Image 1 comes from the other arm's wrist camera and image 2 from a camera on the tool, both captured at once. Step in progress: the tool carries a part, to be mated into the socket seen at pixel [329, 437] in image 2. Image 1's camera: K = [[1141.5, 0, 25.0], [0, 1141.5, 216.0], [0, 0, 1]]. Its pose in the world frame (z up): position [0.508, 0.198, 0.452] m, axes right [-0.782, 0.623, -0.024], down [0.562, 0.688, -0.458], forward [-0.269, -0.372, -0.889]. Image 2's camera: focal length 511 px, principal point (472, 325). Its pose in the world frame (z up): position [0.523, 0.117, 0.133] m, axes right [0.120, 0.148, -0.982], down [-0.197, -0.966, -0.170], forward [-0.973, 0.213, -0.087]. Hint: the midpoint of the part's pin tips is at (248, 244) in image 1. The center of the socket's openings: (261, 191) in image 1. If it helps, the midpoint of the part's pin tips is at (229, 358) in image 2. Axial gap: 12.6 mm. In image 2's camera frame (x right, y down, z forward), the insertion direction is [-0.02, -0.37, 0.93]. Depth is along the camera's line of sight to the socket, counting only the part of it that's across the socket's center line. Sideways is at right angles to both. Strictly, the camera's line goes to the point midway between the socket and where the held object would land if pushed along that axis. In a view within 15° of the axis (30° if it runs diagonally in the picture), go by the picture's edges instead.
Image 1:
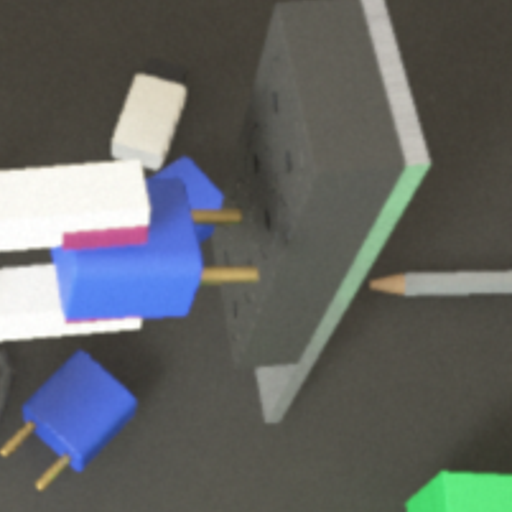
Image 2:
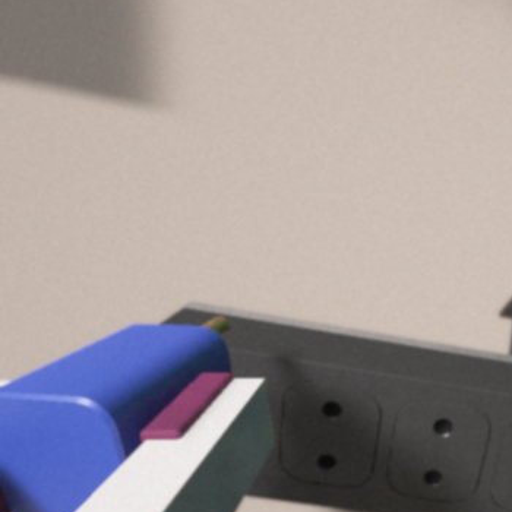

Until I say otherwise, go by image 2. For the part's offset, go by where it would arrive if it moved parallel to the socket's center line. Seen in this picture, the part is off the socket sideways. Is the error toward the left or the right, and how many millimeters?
Toward the left, 34 mm
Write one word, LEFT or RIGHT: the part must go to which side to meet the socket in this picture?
RIGHT
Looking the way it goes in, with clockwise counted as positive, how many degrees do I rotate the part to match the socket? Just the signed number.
+11
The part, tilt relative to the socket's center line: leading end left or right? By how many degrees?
7 degrees right
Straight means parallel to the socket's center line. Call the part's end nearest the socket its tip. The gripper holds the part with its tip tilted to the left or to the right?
The tip is tilted to the right.
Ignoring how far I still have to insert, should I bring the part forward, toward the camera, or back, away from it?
I should bring it back.
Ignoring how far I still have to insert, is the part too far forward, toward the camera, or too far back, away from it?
It's too far forward.
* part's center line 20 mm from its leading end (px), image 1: (174, 246)
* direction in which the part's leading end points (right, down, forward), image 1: [0.99, -0.02, 0.14]
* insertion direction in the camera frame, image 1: [1.00, -0.09, 0.02]
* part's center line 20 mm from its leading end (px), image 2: (178, 395)
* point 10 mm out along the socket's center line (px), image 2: (321, 457)
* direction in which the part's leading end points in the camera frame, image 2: [0.12, -0.35, 0.93]
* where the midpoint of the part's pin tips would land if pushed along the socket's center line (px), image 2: (248, 339)
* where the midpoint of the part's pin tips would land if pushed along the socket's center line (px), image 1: (295, 240)
